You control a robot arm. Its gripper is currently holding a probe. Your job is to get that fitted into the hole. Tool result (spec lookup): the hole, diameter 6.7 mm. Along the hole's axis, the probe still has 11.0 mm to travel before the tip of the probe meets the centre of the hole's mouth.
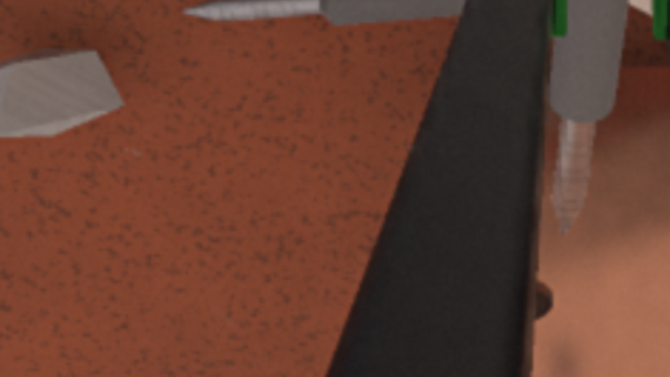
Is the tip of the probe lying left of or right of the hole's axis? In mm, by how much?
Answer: 5 mm right
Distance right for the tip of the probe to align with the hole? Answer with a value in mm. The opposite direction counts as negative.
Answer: -5
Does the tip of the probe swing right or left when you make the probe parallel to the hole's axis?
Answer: right
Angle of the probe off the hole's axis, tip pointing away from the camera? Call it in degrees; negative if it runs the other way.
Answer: 0
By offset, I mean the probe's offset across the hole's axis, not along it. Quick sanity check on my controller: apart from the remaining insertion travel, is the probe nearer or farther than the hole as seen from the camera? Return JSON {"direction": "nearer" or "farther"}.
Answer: {"direction": "farther"}
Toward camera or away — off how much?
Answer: 2 mm away from the camera.
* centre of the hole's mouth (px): [529, 300]
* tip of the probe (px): [563, 233]
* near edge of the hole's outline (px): [529, 321]
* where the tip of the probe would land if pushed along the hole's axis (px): [562, 286]
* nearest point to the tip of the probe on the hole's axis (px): [530, 246]
